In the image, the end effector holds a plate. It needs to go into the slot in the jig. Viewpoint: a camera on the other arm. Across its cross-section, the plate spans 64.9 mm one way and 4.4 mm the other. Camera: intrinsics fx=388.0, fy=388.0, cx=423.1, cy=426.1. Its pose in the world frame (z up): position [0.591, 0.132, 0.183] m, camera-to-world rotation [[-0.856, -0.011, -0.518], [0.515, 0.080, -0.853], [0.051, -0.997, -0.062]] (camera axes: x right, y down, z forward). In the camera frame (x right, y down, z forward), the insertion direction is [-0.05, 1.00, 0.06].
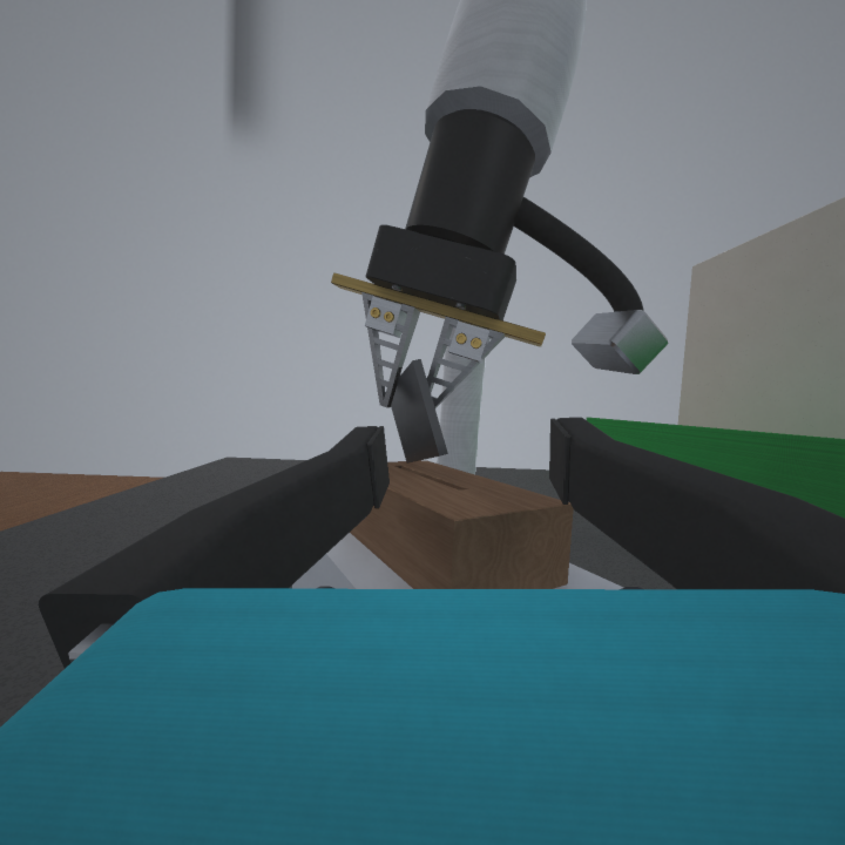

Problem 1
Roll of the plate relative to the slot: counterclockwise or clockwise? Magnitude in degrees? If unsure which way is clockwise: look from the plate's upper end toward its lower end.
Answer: 14° clockwise
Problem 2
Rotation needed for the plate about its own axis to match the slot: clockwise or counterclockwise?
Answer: Counterclockwise
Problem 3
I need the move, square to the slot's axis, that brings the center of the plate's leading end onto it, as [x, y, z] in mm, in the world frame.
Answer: [2.8, 7.2, 0.0]
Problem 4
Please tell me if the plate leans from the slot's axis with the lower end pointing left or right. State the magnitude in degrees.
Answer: 19° right
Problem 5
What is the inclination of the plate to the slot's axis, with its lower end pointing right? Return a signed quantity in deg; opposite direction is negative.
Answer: 19
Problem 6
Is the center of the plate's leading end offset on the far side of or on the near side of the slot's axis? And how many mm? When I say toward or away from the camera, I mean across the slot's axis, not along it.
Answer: Hard to tell from this view: probably between 3.0 mm to the far side and 17.0 mm to the far side. A closer look or another angle would help.
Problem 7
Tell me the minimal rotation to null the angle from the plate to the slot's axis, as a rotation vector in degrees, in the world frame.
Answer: [-16, -12, 0]
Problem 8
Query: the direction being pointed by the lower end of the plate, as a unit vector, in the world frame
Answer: [-0.21, 0.27, -0.94]
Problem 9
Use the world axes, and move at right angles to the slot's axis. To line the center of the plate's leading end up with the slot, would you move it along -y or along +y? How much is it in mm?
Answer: 7.2 mm +y
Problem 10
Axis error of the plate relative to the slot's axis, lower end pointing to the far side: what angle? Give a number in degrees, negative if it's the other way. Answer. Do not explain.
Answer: -7
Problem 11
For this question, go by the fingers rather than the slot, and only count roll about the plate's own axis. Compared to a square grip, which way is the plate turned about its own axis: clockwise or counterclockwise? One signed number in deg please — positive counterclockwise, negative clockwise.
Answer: 29
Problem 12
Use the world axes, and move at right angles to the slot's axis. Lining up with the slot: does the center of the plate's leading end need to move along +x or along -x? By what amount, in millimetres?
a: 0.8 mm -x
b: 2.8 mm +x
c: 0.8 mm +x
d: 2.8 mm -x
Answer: b
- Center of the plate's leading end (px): (424, 459)
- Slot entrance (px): (426, 475)
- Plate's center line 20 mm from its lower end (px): (414, 424)
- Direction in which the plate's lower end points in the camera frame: [0.27, 0.96, -0.06]
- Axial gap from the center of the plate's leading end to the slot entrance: 7.6 mm
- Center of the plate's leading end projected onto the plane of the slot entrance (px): (423, 473)
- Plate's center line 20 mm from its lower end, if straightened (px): (426, 422)
